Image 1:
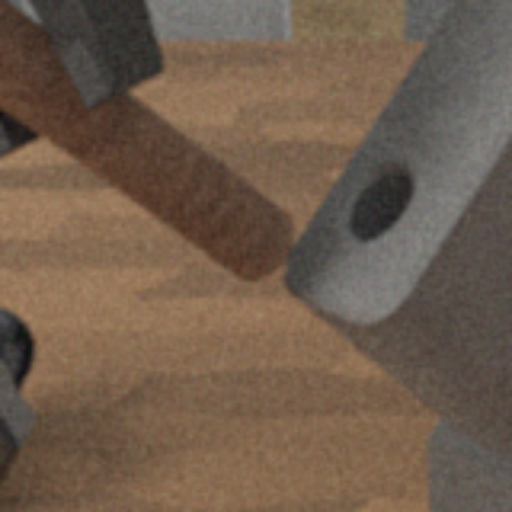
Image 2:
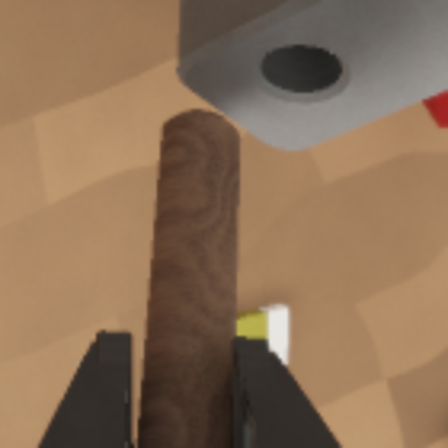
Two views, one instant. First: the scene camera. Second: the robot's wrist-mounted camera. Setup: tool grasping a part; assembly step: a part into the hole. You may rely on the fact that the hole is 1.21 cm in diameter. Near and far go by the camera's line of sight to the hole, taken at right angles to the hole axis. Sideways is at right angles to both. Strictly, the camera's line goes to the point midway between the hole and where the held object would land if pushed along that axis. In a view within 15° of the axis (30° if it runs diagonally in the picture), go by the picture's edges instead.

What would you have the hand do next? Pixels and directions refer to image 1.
Tilt the part's tail end 3 deg toward the top of the picture, pivoting on its tip. Shift the part 15.4 mm toward the top of the picture and 3.3 mm to the near side. Then guide it straight in.
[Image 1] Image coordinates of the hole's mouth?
(376, 202)
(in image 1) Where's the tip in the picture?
(271, 251)
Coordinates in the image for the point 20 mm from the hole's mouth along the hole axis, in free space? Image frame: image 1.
(288, 124)
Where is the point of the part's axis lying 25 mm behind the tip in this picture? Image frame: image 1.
(153, 163)
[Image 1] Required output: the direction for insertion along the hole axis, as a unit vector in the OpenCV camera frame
[0.60, 0.43, 0.67]
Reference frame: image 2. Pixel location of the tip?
(201, 124)
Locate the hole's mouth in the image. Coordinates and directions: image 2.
(301, 75)
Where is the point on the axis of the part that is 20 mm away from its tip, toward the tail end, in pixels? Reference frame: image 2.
(194, 253)
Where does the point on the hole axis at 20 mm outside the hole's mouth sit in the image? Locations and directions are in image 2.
(307, 196)
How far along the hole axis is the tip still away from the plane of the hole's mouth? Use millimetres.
6.3 mm
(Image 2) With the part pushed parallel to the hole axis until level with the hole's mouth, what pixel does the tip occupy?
(202, 89)
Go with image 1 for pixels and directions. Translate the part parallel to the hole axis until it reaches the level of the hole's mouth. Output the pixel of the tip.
(299, 274)
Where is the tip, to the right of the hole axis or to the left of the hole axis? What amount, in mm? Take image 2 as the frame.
15.0 mm left
